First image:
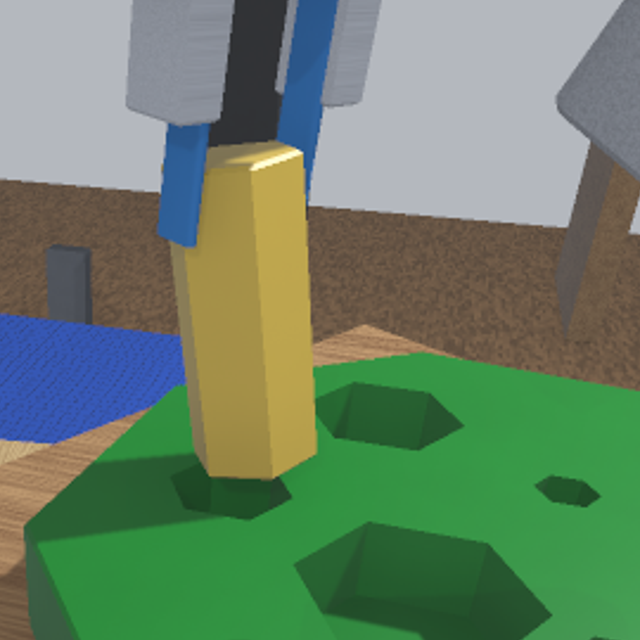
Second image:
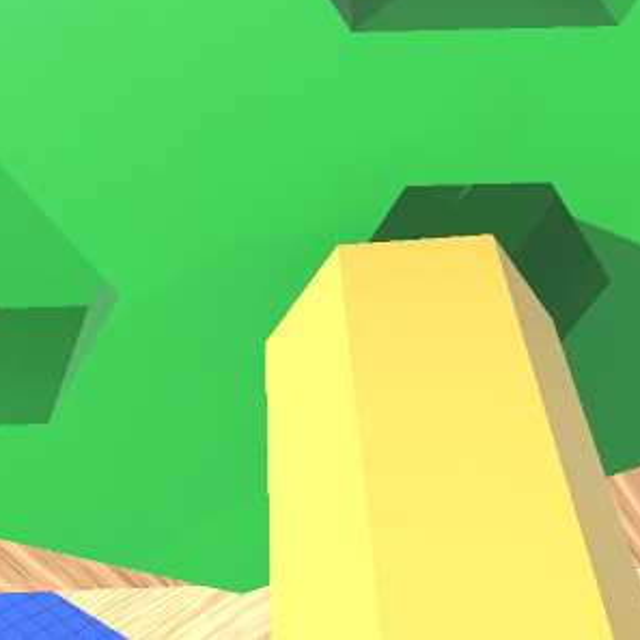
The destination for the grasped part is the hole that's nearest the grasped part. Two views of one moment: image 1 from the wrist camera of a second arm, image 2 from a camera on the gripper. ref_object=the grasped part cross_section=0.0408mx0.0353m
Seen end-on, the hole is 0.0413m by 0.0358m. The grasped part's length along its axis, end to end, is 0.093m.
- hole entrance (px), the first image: (230, 487)
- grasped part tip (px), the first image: (254, 454)
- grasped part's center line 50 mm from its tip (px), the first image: (241, 305)
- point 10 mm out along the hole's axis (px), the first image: (232, 460)
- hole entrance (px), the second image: (474, 285)
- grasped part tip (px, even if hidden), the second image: (409, 324)
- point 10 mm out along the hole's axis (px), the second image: (483, 331)
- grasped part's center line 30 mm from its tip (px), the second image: (446, 527)
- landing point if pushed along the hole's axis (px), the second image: (406, 286)
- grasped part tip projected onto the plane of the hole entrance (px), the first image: (252, 476)
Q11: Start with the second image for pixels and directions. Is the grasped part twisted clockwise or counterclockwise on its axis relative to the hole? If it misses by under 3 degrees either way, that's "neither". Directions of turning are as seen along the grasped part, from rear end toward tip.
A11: neither
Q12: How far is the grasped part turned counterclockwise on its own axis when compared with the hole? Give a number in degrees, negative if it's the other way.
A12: -1
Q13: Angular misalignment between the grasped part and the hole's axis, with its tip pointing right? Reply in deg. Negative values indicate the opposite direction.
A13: -3
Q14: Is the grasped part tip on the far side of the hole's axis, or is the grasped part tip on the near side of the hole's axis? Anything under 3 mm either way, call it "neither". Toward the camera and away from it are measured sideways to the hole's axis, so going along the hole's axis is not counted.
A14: neither
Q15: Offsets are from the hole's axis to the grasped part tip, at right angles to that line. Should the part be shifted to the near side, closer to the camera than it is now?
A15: No
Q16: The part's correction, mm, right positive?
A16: 10 mm
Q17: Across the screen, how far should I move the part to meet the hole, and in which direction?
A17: 10 mm to the right
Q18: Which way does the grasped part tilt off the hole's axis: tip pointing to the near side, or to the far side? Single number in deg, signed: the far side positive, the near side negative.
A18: -9
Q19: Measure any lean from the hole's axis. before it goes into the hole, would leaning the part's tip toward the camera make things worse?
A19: yes
